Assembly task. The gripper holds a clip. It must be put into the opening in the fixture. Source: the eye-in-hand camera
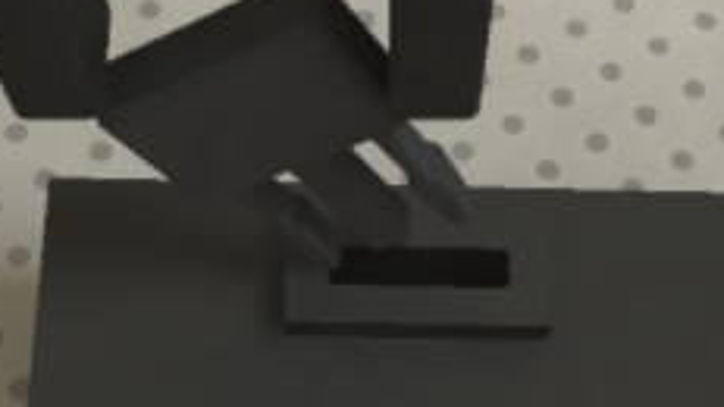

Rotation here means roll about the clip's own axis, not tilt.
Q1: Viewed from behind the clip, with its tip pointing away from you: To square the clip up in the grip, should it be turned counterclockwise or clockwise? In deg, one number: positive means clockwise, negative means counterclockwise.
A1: 4
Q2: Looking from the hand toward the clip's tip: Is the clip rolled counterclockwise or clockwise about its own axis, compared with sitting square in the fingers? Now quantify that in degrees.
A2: 4 deg counterclockwise
